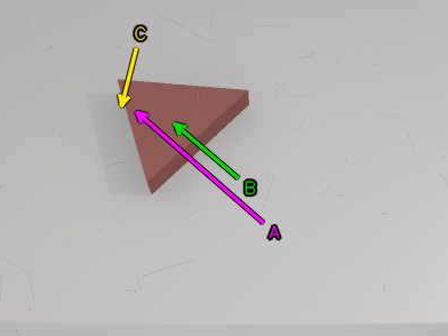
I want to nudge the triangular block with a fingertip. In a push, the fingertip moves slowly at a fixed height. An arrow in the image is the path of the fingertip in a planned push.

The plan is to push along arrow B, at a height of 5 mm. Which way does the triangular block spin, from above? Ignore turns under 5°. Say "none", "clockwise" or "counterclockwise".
none
